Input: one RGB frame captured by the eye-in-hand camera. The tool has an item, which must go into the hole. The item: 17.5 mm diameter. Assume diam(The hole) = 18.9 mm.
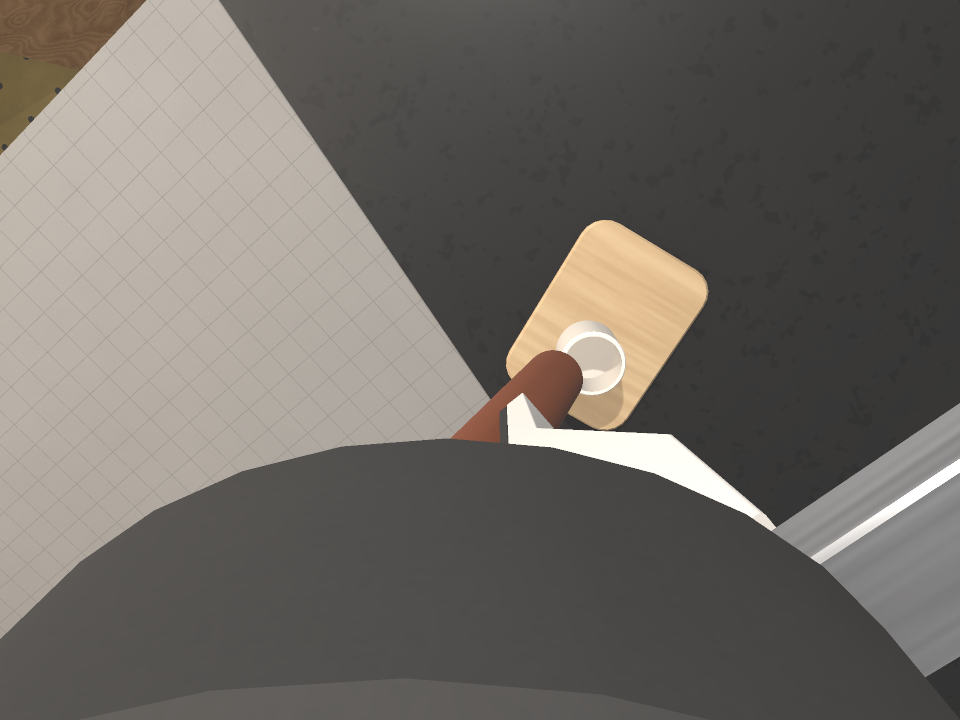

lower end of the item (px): x=554, y=378
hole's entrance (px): x=592, y=364
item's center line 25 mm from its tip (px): x=536, y=400
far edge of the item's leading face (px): x=562, y=405
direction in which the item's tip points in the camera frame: [0.28, -0.20, 0.94]
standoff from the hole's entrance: 20 mm
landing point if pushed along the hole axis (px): x=550, y=361

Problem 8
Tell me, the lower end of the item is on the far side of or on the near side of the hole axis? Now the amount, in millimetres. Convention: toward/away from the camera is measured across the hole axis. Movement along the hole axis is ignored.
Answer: near side, 6 mm

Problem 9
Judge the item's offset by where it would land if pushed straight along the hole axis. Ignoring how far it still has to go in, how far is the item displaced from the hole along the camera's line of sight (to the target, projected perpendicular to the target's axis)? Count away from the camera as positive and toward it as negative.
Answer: -6 mm

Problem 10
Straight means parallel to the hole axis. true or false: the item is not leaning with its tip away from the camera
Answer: false

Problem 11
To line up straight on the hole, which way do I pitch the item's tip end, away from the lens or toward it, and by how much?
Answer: Toward the lens, 7°

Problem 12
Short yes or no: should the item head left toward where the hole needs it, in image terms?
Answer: No

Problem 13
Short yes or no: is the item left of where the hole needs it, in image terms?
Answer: Yes

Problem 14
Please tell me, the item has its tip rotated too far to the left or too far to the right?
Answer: Too far to the right.

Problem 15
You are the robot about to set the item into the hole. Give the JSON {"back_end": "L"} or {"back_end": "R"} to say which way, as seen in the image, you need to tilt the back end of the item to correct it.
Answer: {"back_end": "R"}
